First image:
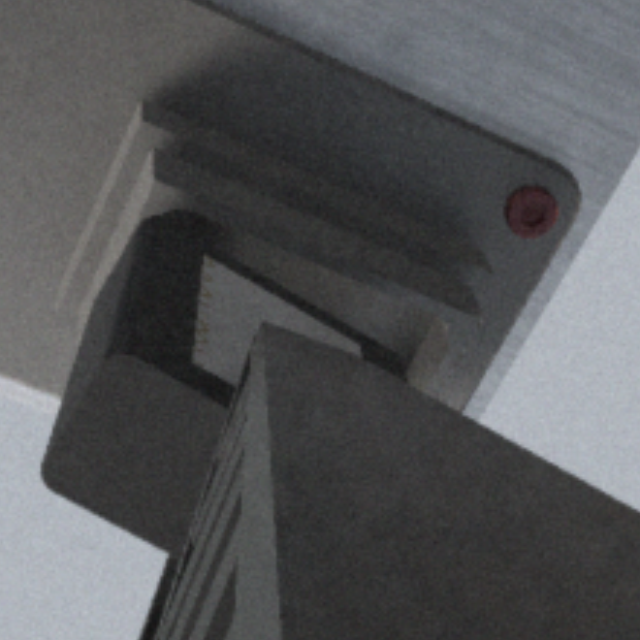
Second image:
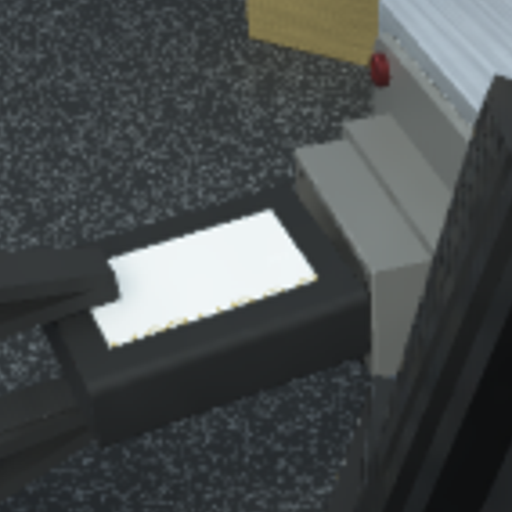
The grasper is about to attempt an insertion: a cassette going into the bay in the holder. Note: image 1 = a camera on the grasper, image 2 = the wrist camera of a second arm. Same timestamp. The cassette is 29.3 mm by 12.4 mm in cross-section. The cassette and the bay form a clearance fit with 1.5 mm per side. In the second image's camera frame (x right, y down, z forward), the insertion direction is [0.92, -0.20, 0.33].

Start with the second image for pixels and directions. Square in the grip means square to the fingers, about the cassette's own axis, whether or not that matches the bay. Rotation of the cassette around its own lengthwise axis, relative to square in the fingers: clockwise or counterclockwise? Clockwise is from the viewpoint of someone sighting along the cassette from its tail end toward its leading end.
clockwise

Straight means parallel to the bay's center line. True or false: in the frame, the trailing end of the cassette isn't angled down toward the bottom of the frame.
False

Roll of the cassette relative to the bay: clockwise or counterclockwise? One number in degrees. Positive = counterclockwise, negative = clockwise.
-6

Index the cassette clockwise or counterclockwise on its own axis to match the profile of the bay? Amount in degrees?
counterclockwise, 6°

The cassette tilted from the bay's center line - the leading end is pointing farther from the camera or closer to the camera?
farther

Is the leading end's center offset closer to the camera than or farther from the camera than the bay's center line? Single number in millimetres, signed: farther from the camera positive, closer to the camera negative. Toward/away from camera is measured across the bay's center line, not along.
-3

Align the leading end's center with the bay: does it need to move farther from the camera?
yes
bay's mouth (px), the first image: [281, 331]
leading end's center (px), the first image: [248, 338]
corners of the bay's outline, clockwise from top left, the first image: [162, 198], [462, 326], [390, 452], [99, 336]
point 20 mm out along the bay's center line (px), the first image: [300, 422]
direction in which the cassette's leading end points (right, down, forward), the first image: [0.01, -0.39, 0.92]
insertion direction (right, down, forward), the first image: [-0.06, -0.48, 0.88]
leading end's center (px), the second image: [327, 266]
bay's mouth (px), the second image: [332, 259]
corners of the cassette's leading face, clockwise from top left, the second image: [285, 177], [370, 295], [371, 359], [289, 240]
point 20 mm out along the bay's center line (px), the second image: [200, 287]
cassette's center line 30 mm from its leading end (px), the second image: [130, 330]
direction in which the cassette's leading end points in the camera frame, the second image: [0.88, -0.30, 0.37]
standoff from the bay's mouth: 2 mm
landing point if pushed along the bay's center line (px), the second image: [338, 263]
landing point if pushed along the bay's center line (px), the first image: [247, 331]
